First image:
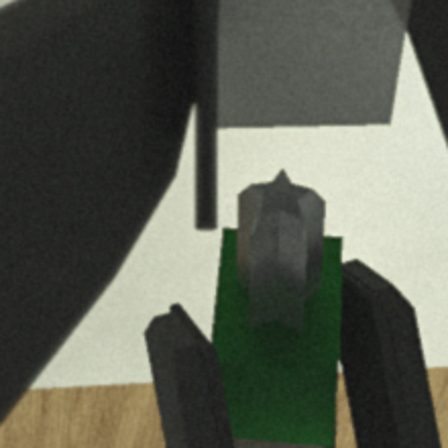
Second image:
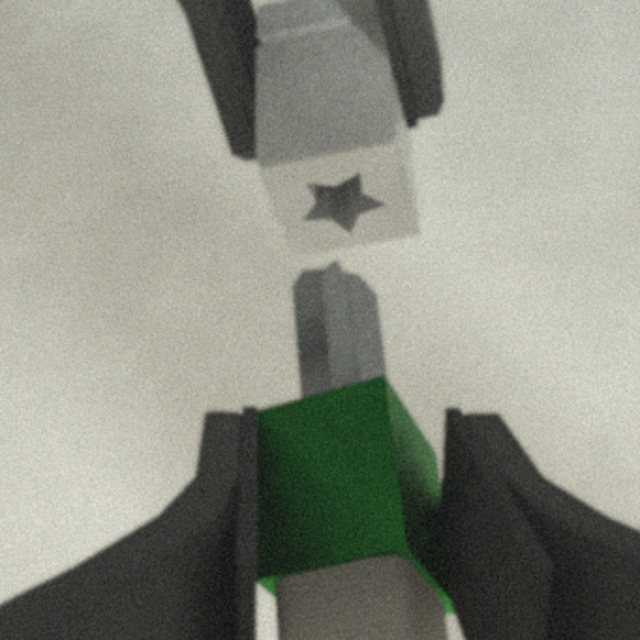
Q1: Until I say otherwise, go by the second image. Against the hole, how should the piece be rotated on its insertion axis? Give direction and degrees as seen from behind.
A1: Clockwise 8°
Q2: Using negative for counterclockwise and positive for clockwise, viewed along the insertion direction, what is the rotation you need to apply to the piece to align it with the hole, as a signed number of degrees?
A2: +8°
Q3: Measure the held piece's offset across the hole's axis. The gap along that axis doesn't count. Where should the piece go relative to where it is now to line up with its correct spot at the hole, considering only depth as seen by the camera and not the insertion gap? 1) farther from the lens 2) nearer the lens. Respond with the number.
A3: 1
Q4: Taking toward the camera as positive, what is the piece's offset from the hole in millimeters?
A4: 3.7 mm
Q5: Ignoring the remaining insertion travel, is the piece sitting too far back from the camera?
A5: No.
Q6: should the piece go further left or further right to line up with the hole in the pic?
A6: further right
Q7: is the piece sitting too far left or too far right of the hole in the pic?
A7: too far left
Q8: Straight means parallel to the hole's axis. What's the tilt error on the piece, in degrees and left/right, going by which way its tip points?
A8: 3° left
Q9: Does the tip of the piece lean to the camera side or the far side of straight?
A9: It leans to the camera side, by 2°.
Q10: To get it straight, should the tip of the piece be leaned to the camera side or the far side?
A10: Lean it 2° to the far side.
